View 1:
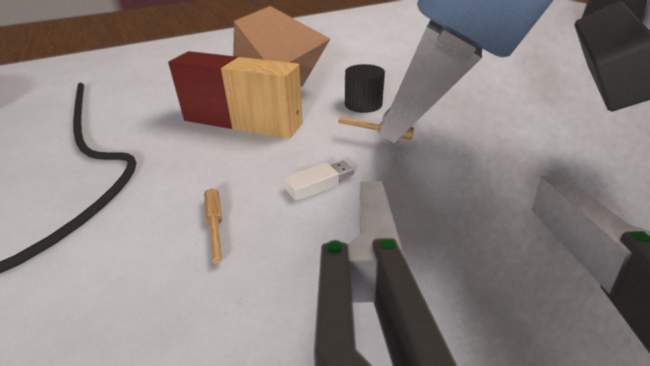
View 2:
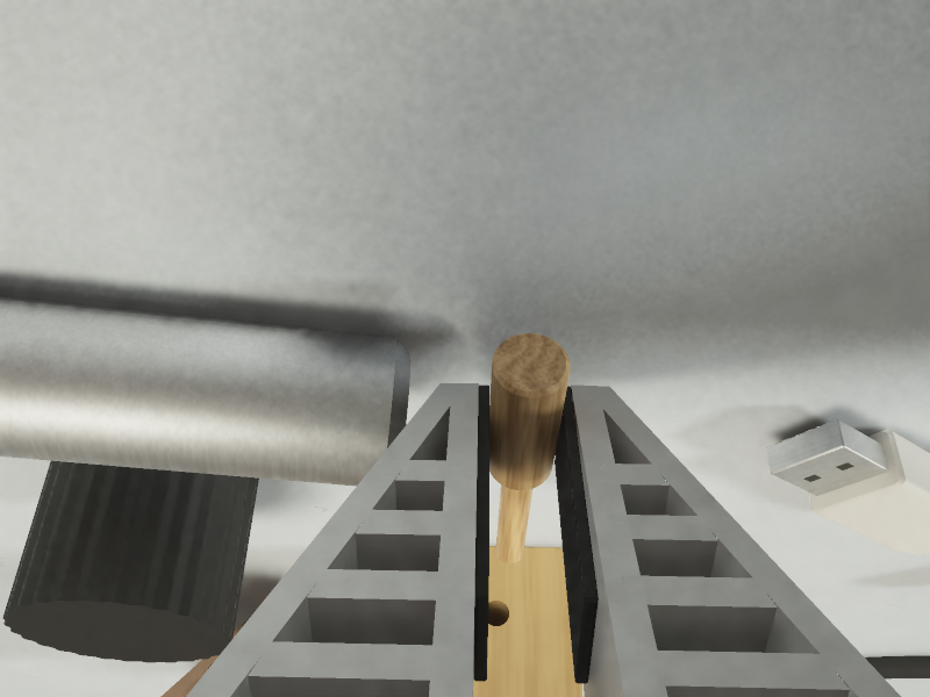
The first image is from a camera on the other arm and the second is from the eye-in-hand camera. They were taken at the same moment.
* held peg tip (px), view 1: (339, 120)
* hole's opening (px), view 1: (297, 112)
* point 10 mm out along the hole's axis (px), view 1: (310, 114)
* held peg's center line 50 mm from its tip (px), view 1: (409, 133)
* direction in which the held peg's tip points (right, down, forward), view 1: [-0.94, -0.22, 0.26]
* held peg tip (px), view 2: (509, 550)
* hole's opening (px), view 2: (496, 613)
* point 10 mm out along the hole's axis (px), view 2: (497, 596)
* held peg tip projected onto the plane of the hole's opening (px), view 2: (502, 613)
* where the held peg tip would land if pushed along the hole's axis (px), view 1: (297, 113)
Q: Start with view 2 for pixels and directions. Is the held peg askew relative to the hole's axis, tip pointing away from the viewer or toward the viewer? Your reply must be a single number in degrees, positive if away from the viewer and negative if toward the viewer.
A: -2
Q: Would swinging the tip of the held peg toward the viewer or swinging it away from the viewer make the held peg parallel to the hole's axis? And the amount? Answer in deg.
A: away, 2°
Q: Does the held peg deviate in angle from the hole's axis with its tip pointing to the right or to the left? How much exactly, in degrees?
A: 0°
